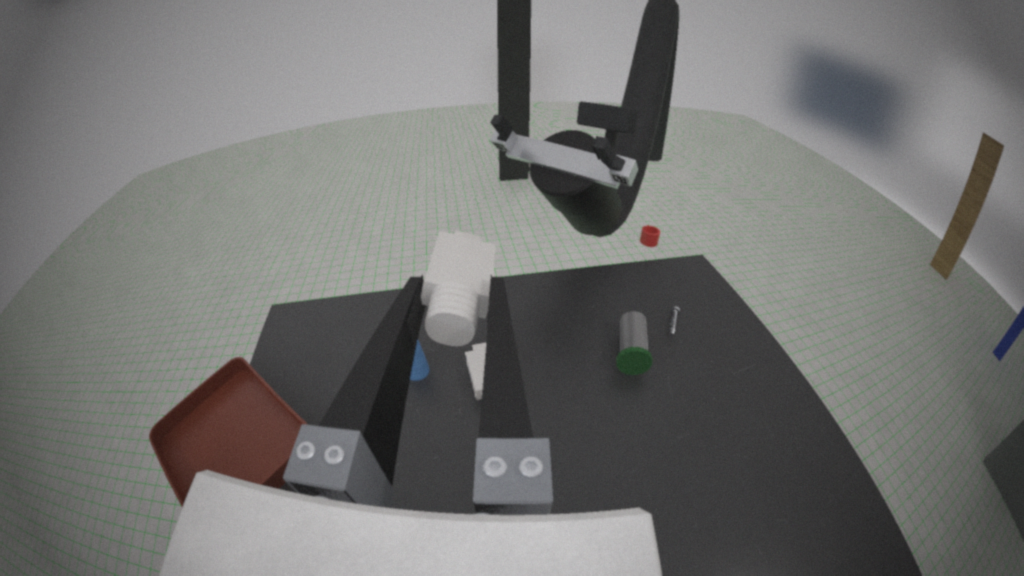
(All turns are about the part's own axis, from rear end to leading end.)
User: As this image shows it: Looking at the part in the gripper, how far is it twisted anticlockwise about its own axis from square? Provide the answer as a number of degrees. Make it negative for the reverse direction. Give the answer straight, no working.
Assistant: -17

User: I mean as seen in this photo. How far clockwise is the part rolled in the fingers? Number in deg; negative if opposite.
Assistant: 17

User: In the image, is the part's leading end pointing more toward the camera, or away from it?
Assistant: Away
